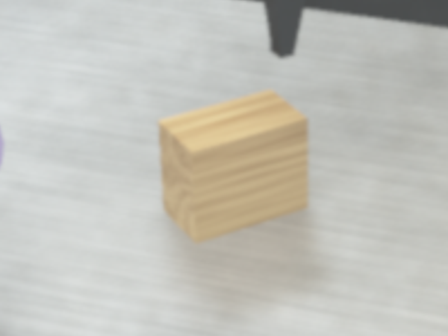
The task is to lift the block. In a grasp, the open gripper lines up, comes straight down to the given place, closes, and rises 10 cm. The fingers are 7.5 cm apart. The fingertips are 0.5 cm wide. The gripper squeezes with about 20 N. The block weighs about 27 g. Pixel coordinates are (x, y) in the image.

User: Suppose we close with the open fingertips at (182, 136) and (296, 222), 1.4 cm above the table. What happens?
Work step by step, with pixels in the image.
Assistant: Way in: clear.
The fingers overlap it by 2.3 cm from their tips.
Width at the pads: 2.6 cm
Once gripped, the pads press on it about 5° from head-on.
Weight: about 27 g
Center of mass: (234, 164), 0.0 cm horizontally from the middle of where it's gripped
The pads can hold that.
Answer: It's held firmly, and lifts cleanly.
